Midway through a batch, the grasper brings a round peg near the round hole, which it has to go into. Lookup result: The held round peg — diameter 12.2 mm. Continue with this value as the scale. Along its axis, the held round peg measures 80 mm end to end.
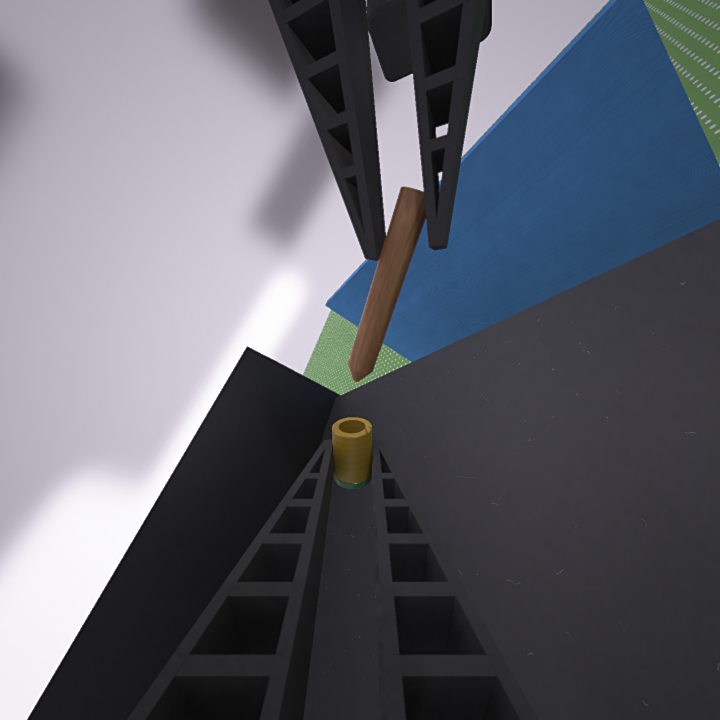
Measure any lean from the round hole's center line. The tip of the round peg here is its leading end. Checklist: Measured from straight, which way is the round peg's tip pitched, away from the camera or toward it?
The tip is pitched 8.1° away from the camera.
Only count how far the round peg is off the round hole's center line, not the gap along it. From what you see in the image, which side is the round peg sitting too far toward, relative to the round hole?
The right
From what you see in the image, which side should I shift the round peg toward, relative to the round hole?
The left
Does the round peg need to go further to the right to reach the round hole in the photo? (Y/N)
N
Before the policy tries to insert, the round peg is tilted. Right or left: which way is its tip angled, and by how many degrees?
Left, 16.9 degrees
